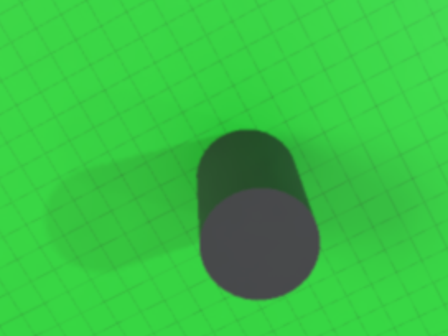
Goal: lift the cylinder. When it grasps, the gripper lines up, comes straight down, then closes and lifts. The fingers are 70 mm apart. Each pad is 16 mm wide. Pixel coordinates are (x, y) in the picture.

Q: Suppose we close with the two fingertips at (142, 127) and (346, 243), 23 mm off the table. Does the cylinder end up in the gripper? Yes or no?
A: Yes
